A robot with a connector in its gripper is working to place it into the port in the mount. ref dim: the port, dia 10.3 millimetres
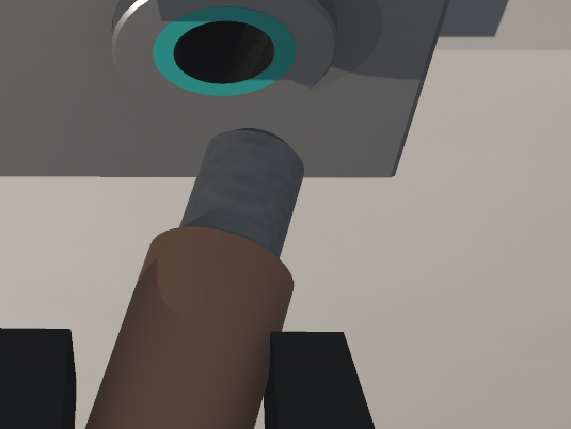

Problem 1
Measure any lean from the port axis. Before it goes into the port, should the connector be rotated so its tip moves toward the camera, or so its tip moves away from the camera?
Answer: It should be rotated so its tip moves toward the camera.
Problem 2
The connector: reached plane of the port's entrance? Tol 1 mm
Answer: no
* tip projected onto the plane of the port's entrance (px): (256, 60)
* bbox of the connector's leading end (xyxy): [225, 127, 293, 171]
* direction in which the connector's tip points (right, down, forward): [0.29, -0.85, 0.44]
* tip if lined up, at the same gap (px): (225, 143)
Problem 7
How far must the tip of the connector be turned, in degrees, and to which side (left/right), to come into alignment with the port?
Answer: 15.8 degrees, left
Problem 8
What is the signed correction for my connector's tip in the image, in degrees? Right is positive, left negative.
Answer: -15.8°
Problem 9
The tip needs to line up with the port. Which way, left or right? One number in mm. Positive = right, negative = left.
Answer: -3
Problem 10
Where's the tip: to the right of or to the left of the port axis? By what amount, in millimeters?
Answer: 3 mm right
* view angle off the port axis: 52.5 degrees
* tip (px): (258, 150)
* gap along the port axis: 11 mm
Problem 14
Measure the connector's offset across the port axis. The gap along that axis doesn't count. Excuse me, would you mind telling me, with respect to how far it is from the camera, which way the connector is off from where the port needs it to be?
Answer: Too far from the camera
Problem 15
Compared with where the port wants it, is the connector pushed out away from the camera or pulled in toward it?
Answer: Pushed out
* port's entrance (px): (224, 53)
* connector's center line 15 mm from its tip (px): (217, 279)
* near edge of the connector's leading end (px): (259, 129)
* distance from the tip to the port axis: 4 mm
